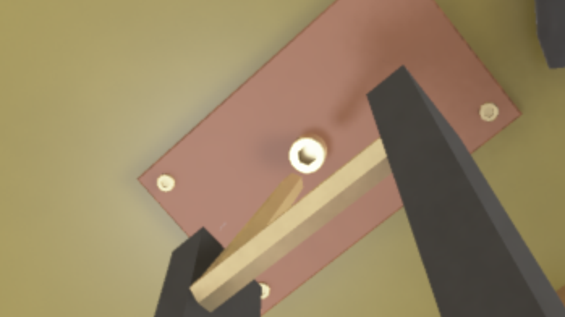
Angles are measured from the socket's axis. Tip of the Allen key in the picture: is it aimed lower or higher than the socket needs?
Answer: lower

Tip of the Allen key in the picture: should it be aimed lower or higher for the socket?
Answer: higher

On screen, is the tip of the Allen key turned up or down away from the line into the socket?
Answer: down
